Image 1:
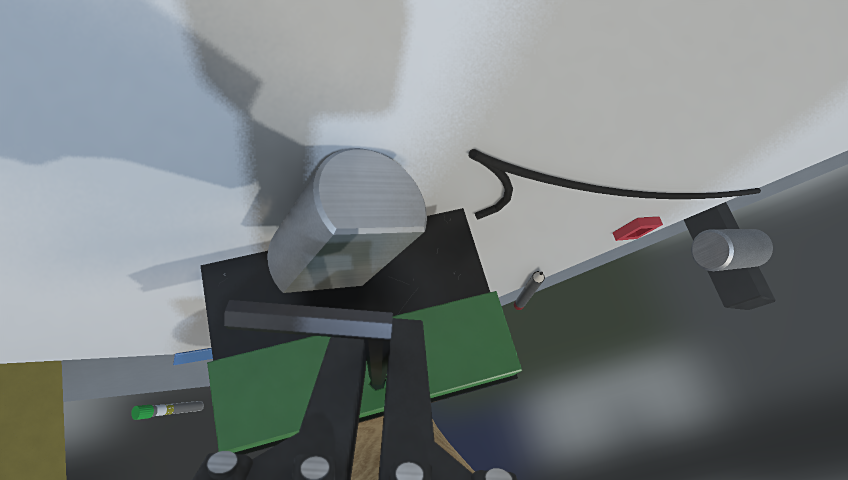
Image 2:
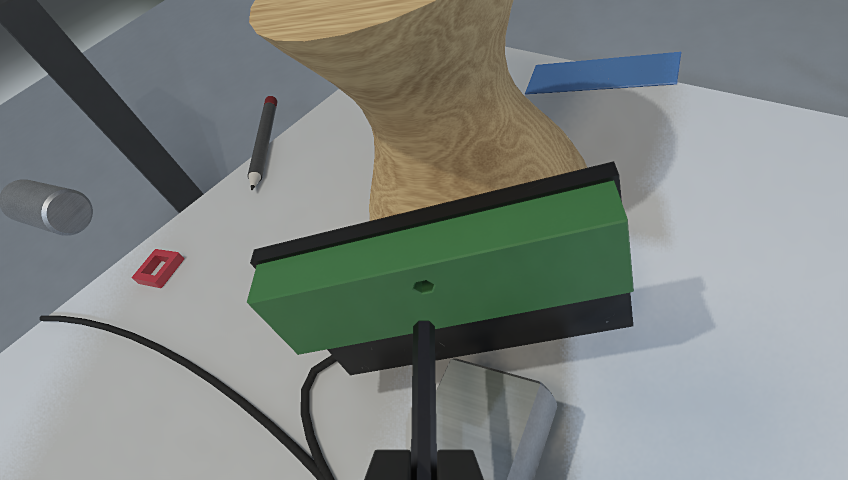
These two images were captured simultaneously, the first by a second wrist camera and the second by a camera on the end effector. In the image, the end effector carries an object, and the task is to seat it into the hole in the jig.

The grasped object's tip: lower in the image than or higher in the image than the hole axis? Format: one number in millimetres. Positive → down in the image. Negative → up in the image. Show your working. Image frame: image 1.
Tip at (377, 377), hole at (377, 381)
Gap along the axis ≈ 12.3 mm
Pushed straight in, it lands at (377, 381)
Its miss has a component of 0.0 px down in the image
Scale that way ≈ 2.98 px/mm
Offset = 0.0 / 2.98 = 0.0 mm
So: 0.0

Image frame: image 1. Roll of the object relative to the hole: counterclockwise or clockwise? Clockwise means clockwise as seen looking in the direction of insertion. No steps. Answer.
clockwise

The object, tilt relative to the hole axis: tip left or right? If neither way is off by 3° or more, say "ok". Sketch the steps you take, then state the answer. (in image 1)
Tip at (377, 377)
50 mm back along its center line: (377, 351)
If it were straight, that would be at (377, 351)
The difference has a component of 0.1 px left
At about 4.22 px/mm, that's 0.1 / 4.22 = 0.0 mm
Its back end leans asin(0.0 / 50) = 0° that way
So: ok

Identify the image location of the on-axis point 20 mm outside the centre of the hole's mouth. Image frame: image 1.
(377, 374)

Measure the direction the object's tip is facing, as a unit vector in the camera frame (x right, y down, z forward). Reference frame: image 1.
[-0.08, 0.36, 0.93]

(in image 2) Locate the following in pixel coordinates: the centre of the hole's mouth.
(423, 287)

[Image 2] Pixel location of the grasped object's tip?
(423, 325)

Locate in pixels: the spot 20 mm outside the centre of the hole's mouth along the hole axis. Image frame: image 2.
(423, 351)

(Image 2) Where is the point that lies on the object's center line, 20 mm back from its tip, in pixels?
(423, 396)

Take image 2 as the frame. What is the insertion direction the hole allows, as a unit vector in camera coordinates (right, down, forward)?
[0.00, -0.73, 0.68]

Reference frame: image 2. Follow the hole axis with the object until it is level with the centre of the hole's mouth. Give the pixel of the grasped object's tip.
(423, 287)

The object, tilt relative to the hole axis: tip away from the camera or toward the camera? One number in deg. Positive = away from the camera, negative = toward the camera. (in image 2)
0
